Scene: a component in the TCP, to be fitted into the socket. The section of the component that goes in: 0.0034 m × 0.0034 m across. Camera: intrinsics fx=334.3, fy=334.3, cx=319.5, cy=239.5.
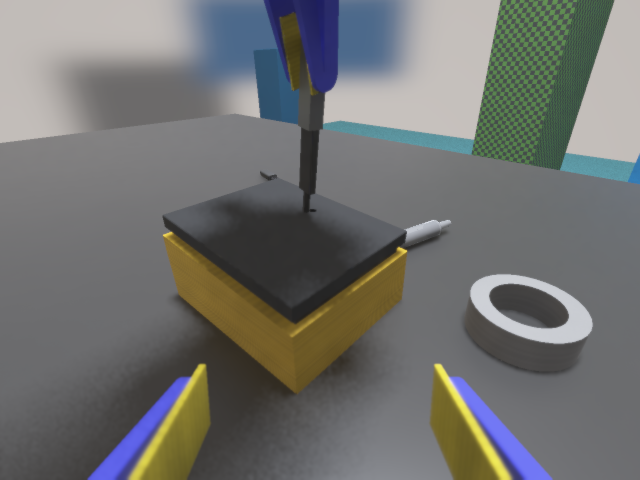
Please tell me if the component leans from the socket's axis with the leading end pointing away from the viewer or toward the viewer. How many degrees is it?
1.7° away

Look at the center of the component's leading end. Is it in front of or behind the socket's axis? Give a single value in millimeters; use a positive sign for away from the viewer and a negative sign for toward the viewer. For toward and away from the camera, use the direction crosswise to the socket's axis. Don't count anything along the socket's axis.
-3.7

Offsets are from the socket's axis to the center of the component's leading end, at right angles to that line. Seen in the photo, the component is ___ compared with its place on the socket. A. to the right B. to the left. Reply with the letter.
B

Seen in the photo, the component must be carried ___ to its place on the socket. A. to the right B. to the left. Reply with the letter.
A
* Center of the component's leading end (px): (306, 211)
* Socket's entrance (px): (312, 210)
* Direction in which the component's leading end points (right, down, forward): [-0.07, 0.84, 0.55]
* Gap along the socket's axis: 1.3 mm
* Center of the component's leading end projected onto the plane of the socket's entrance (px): (306, 213)
